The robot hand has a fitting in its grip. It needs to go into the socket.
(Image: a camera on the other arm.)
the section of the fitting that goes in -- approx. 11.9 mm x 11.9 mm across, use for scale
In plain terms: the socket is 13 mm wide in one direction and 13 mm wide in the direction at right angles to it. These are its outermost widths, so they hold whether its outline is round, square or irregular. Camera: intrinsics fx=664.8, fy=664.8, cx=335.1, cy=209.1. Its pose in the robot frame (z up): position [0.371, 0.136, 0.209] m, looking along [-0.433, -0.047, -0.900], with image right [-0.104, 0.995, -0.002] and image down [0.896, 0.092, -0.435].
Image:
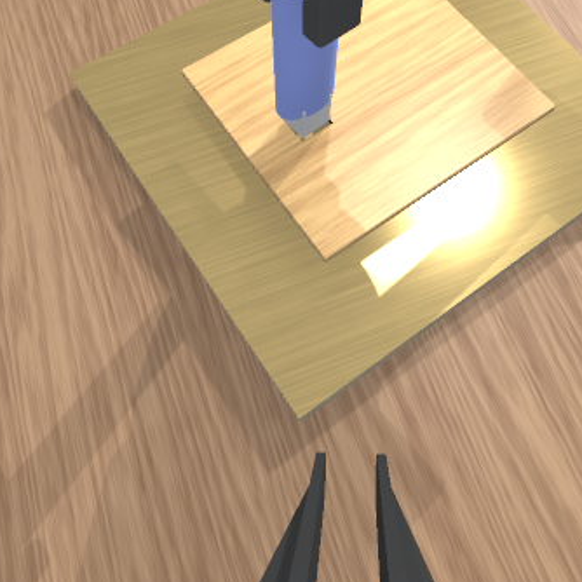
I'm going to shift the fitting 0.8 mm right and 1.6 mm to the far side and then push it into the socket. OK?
Not yet. Swing the fitting's tail end 4° left and 5° to the near side, pivoting on its tip. Turn it 6° clockwise, as seen from its tail end. Then make that move, and push it straight in.

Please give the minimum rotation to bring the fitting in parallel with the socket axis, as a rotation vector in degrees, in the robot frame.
[3, 6, 0]

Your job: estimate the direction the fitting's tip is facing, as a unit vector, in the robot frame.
[0.10, -0.05, -0.99]

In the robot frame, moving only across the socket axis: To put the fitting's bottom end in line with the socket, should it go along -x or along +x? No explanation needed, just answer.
-x

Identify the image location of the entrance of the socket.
x=306, y=119

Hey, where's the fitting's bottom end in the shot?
x=304, y=121

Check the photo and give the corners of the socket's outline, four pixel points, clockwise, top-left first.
x=280, y=115, x=311, y=96, x=333, y=122, x=301, y=141

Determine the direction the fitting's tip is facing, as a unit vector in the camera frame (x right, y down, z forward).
[-0.06, 0.52, 0.86]

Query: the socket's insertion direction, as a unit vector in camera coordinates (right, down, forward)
[0.00, 0.44, 0.90]

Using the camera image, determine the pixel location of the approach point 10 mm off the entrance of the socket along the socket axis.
x=305, y=101

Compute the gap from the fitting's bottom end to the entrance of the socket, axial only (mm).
0.8

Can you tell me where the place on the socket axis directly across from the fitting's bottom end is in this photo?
x=306, y=117

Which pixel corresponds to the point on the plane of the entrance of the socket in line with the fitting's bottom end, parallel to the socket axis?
x=304, y=123
